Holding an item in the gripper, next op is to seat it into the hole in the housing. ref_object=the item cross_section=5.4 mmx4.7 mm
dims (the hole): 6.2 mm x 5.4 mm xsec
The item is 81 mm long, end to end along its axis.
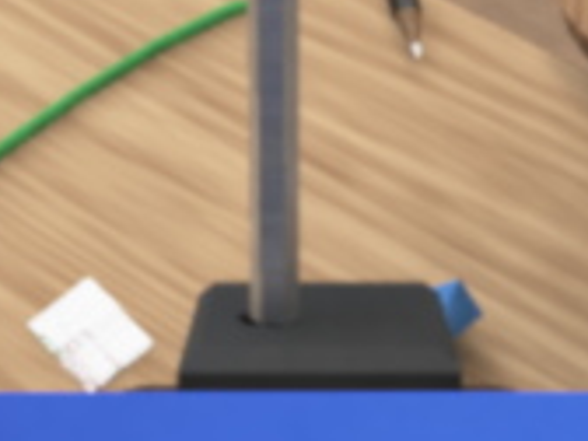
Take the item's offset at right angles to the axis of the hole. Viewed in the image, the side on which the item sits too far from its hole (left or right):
Right
